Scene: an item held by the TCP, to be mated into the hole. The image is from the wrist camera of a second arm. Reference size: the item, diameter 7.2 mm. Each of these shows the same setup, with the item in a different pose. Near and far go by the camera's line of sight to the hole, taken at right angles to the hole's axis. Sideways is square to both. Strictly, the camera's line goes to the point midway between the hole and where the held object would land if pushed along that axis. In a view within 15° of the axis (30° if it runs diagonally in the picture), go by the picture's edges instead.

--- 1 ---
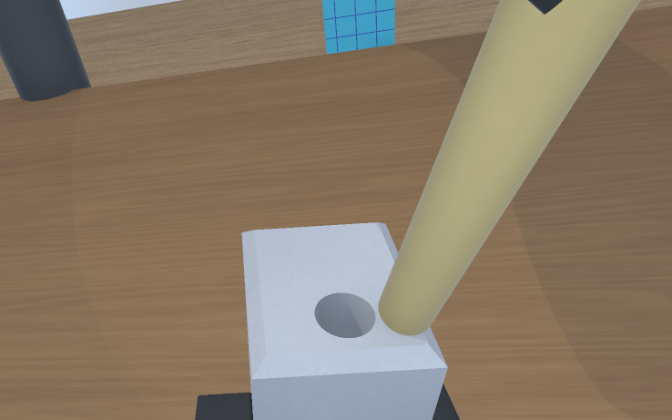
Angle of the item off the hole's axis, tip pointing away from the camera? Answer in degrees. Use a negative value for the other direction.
17

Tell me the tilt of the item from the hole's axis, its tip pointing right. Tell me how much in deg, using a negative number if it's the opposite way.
-6

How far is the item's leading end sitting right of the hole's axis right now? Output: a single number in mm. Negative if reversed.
7.7

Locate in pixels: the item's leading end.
(405, 310)

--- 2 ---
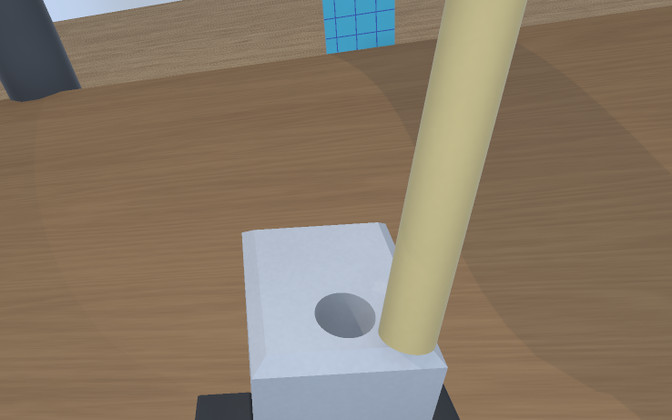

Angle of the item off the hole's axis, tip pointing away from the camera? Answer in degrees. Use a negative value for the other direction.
-14

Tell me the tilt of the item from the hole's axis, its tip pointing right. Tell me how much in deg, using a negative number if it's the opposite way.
-2

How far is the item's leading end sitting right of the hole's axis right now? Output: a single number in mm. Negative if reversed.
8.2

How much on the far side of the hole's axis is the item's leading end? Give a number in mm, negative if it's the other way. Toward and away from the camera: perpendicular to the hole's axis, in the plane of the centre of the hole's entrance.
-2.5

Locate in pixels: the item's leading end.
(406, 336)

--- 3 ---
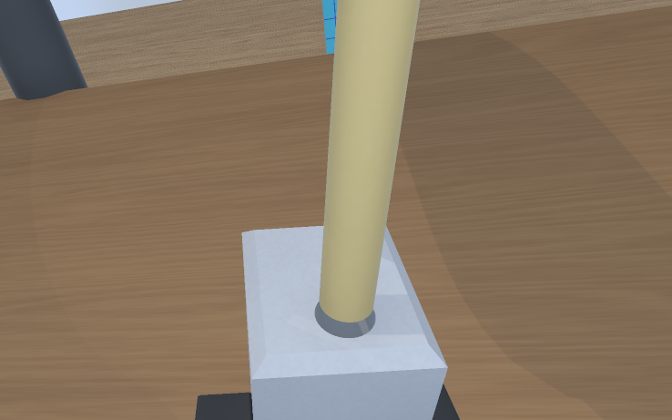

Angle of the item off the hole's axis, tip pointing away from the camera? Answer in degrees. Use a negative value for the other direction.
0

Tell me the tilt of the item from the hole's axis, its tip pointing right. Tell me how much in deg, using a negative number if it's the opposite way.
0

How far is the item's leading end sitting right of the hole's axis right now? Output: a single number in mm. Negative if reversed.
0.0

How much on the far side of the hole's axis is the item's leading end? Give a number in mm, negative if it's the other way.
0.0

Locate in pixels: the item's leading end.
(346, 301)

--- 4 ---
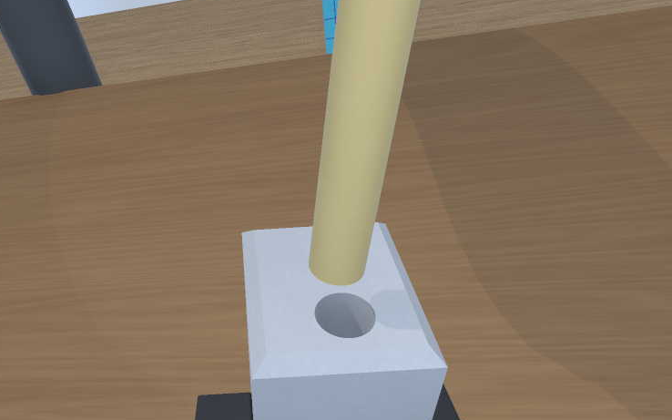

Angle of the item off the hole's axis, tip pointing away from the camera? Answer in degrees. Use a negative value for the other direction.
0

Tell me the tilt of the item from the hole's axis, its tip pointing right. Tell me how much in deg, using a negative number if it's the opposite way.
-3

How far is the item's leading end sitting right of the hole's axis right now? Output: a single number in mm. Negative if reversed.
-1.7

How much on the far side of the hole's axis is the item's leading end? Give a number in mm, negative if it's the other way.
0.6

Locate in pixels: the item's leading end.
(336, 265)

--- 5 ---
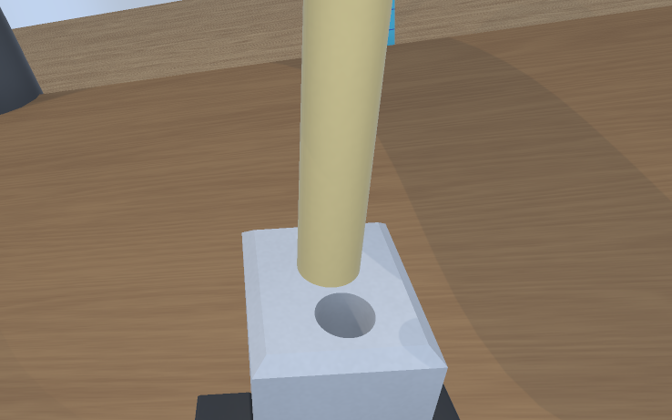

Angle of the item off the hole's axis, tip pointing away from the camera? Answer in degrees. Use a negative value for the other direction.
0

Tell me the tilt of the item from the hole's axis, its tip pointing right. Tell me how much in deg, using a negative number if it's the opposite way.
0

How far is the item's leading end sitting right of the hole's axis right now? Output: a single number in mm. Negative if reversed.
-2.6

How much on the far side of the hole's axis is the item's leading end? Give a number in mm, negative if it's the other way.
-4.9

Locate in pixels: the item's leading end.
(328, 265)

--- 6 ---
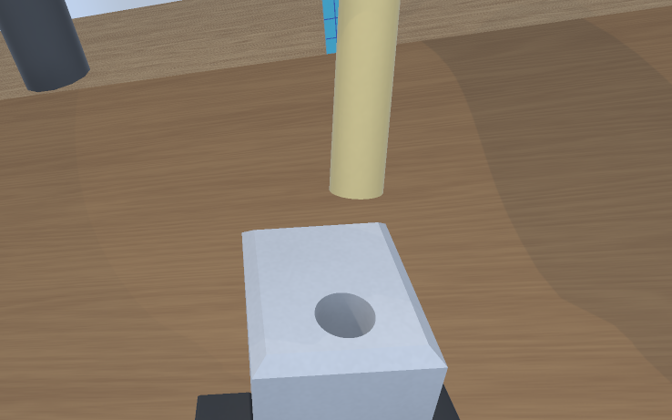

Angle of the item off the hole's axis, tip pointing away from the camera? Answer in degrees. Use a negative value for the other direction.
-16

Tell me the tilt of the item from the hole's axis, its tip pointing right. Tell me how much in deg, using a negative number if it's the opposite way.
2

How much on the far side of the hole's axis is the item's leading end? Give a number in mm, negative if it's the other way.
9.9

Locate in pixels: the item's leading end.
(355, 190)

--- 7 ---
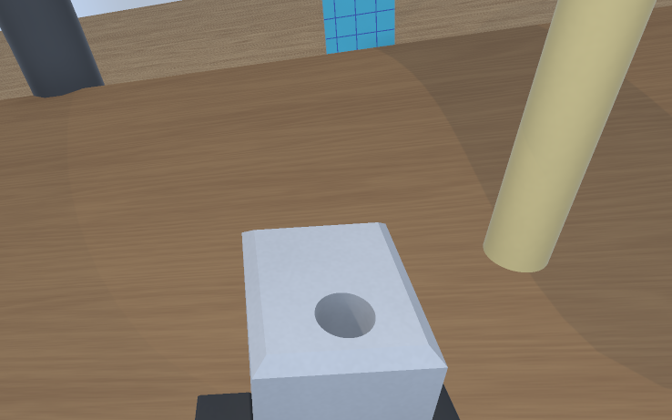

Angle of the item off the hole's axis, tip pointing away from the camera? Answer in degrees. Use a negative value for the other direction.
0

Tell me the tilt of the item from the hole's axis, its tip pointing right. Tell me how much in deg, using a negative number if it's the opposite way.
0

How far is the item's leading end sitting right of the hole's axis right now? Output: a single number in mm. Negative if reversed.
18.2

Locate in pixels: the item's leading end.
(515, 252)

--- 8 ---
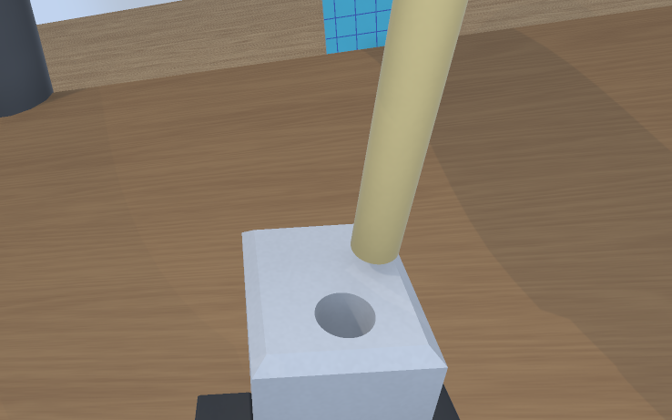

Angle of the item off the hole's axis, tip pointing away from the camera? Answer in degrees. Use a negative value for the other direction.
7

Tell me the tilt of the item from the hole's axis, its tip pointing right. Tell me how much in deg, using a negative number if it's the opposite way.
-3

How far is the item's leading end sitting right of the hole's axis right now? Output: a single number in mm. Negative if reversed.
3.0

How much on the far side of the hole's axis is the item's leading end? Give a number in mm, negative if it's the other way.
12.1

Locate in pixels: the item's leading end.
(374, 246)
